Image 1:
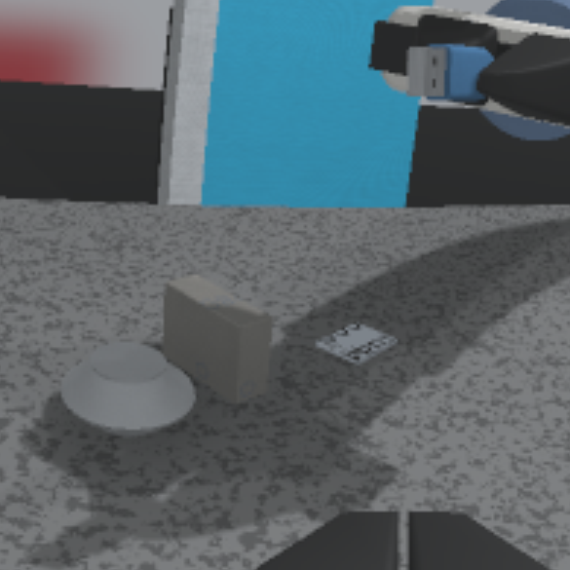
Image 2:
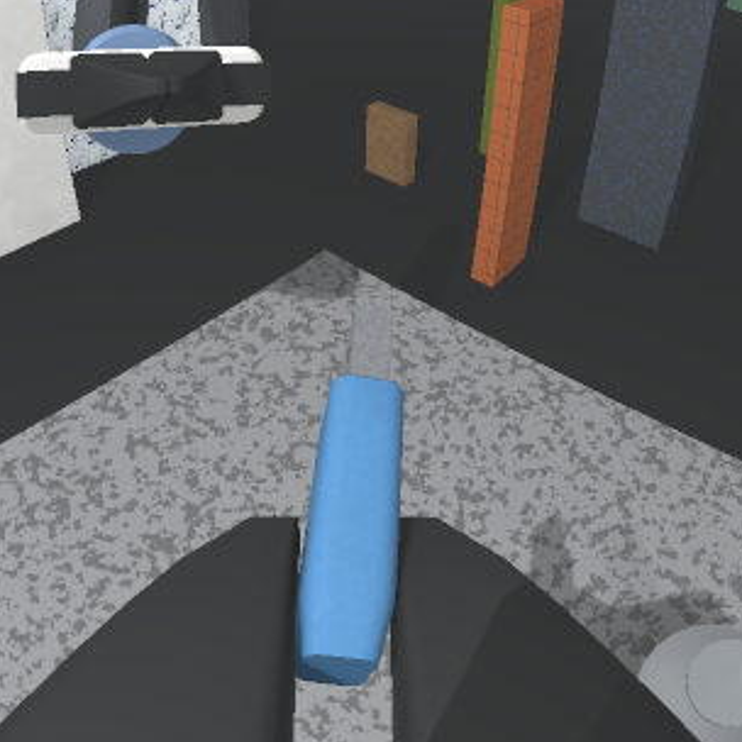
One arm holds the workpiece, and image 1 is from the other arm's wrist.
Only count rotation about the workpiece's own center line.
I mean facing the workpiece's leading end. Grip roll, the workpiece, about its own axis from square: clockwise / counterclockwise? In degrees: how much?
9 degrees counterclockwise
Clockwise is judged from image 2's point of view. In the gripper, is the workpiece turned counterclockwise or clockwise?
Clockwise
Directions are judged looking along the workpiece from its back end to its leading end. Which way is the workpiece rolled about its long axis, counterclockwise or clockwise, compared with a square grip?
Clockwise
